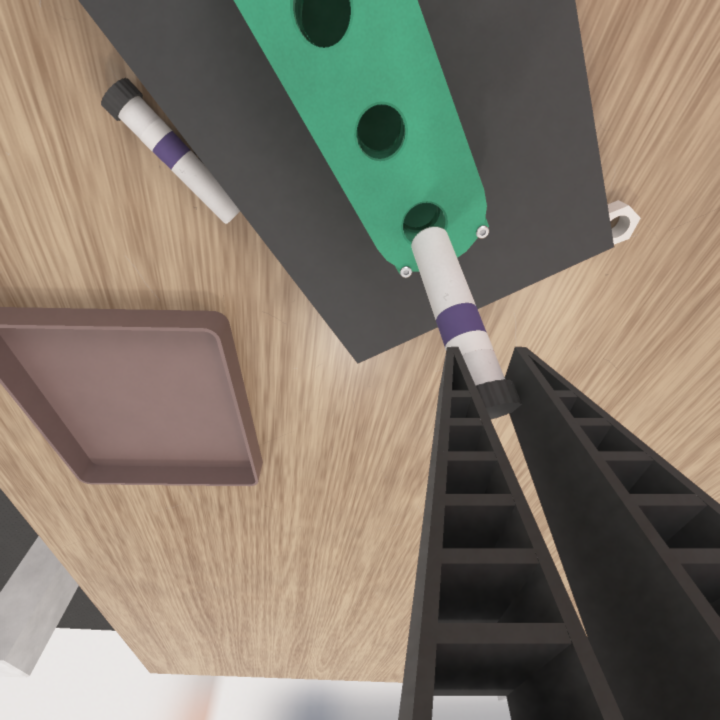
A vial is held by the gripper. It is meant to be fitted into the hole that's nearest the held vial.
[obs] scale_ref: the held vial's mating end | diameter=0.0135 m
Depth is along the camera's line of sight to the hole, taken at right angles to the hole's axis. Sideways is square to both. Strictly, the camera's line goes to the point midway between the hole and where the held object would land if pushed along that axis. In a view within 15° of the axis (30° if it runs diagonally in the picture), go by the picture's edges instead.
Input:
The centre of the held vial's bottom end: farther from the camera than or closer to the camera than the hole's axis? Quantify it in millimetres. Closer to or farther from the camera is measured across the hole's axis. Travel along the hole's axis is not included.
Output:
3.3 mm farther
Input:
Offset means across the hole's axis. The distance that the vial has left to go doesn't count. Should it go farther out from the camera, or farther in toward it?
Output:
Farther in toward the camera, 3.3 mm.
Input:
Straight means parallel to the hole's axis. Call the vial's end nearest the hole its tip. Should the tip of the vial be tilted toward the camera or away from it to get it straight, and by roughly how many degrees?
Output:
Away from the camera, 28°
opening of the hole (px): (424, 225)
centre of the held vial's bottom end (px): (428, 239)
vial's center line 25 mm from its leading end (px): (448, 294)
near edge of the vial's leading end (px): (424, 229)
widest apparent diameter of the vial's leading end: 34 px
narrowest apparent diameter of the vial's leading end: 21 px
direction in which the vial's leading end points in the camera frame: [-0.19, -0.88, 0.43]
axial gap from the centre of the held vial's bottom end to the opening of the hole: 6.0 mm
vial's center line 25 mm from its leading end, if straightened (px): (440, 269)
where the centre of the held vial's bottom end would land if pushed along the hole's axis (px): (426, 233)
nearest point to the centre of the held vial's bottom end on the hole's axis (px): (426, 231)
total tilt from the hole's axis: 28°
